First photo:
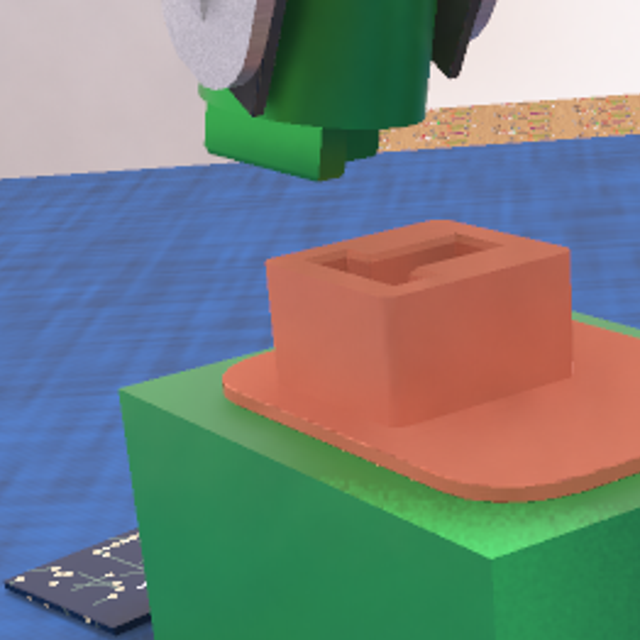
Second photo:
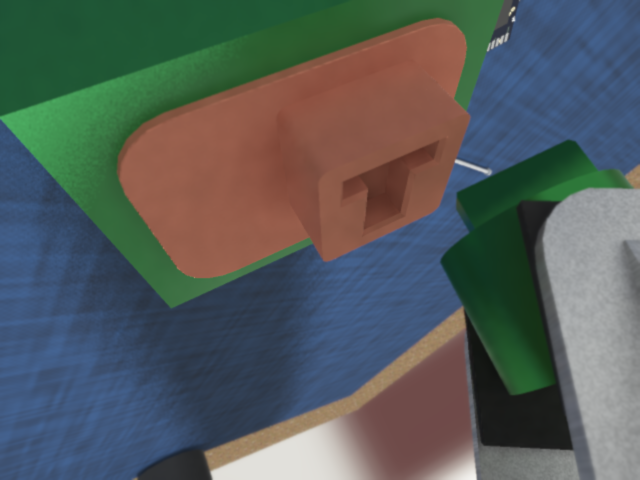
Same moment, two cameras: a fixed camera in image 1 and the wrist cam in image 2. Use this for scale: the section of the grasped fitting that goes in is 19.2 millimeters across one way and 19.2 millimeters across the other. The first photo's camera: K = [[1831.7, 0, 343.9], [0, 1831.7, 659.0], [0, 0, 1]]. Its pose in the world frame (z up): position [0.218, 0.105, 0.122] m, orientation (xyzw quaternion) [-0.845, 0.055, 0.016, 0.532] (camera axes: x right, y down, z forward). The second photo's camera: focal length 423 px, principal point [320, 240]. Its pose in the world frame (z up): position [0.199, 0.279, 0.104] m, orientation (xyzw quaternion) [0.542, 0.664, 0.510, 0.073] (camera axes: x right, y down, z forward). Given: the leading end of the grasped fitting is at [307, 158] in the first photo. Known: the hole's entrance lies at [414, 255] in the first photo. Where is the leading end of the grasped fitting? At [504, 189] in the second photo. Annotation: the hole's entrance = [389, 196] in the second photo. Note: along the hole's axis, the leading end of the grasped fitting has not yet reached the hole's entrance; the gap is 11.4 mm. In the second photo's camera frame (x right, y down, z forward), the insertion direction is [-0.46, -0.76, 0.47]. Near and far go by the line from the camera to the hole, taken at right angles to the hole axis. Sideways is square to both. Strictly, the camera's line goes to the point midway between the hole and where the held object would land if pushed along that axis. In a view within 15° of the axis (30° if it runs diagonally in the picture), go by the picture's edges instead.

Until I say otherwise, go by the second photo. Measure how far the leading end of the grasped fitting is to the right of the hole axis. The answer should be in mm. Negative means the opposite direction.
+16.1

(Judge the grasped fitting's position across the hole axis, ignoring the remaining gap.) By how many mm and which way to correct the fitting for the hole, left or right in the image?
16.1 mm left

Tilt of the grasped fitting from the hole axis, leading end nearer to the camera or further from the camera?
Nearer

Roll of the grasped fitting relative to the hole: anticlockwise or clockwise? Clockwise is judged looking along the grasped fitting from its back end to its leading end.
Anticlockwise
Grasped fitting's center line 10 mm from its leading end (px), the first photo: [312, 80]
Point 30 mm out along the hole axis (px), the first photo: [397, 10]
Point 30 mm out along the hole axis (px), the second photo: [490, 331]
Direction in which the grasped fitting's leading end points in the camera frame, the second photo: [-0.35, -0.85, 0.39]
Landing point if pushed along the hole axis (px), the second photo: [464, 147]
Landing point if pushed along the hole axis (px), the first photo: [315, 245]
